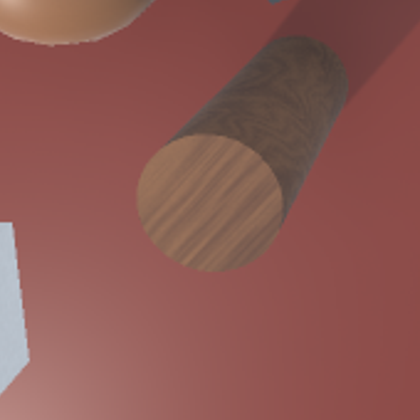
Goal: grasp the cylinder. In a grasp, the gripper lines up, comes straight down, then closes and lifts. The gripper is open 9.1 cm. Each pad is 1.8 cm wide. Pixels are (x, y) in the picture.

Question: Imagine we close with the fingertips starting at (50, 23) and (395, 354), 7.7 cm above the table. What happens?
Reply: It's held firmly, and lifts cleanly.
